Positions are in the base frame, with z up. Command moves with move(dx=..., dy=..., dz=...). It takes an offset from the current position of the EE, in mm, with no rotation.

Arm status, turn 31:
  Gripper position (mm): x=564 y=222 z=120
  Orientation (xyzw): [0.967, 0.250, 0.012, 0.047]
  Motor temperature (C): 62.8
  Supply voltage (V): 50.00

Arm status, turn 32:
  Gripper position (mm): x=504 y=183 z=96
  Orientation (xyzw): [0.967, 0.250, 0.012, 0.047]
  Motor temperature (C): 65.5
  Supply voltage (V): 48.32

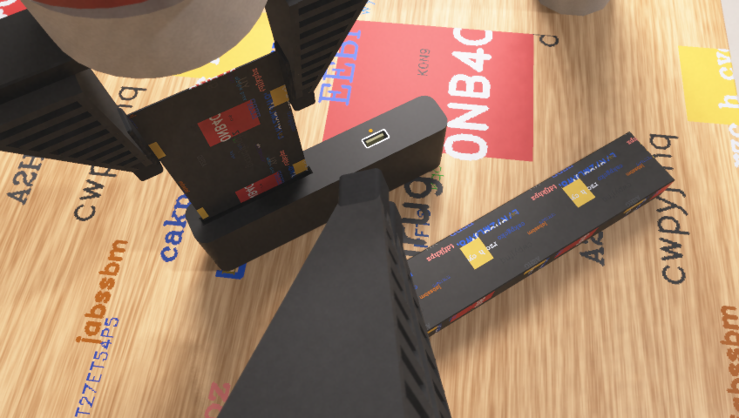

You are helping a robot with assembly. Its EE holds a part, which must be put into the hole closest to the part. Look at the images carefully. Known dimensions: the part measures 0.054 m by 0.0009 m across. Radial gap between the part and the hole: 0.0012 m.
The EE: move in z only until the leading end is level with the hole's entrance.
move(dx=0, dy=0, dz=0)

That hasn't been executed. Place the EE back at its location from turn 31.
move(dx=60, dy=39, dz=24)
